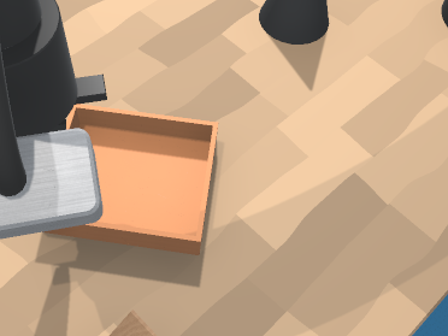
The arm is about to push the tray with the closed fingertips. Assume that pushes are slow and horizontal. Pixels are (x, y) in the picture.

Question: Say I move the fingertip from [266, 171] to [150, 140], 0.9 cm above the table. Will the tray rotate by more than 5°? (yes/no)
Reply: yes

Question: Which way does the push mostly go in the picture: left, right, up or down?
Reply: left
